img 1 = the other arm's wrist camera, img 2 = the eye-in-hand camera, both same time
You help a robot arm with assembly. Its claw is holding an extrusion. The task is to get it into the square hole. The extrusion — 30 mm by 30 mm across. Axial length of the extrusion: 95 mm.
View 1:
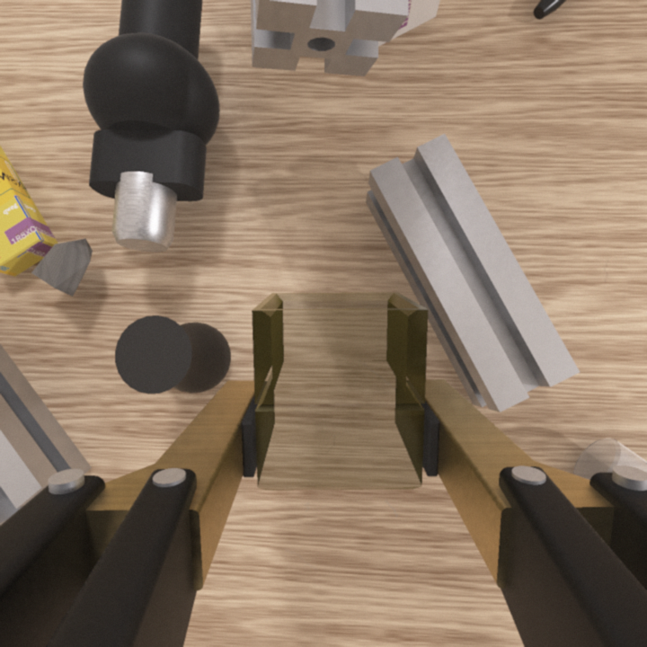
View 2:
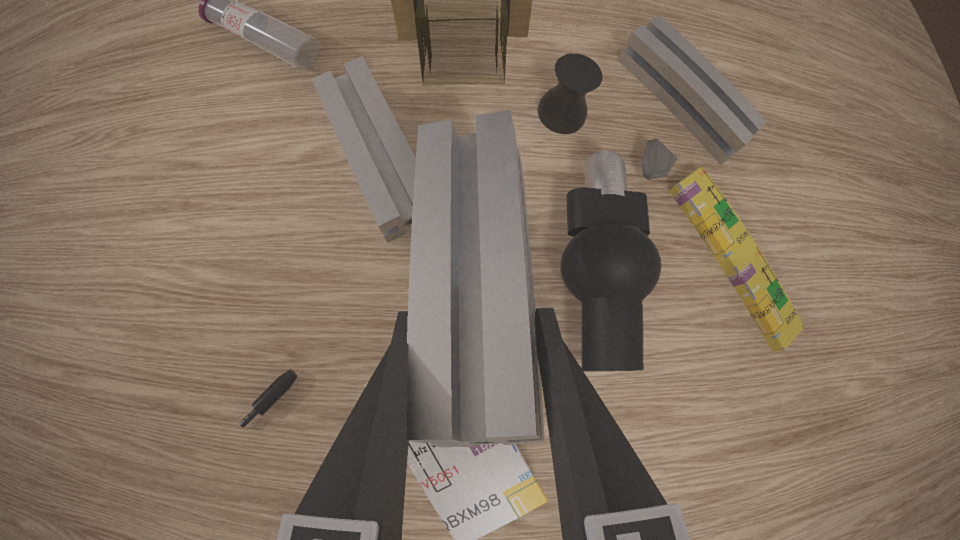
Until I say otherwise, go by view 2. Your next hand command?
Turn the extrusion 11 degrees clockwise, as seen from its back end. Shift the extrusion 3.7 mm left and 1.6 mm farther from the camera. Then push it straight in.

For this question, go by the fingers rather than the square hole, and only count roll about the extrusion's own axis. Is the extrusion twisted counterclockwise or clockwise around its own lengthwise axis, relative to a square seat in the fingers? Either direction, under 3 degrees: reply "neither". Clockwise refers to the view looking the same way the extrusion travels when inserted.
counterclockwise

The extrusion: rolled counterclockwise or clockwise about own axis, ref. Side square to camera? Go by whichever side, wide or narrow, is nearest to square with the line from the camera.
counterclockwise
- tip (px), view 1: [321, 44]
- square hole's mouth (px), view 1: [337, 299]
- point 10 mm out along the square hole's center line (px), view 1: [337, 260]
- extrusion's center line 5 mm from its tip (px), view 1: [321, 20]
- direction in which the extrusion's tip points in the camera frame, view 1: [0.01, 0.99, 0.14]
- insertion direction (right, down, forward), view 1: [0.00, 0.99, 0.17]
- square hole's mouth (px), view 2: [462, 51]
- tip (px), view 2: [473, 147]
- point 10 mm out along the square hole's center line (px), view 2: [462, 65]
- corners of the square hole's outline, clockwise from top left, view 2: [424, 24], [499, 22], [497, 78], [429, 79]
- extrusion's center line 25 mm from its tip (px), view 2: [475, 207]
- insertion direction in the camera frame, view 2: [-0.03, -0.89, 0.45]
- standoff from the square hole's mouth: 59.1 mm
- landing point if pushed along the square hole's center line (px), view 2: [471, 48]
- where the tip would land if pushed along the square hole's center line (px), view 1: [322, 300]
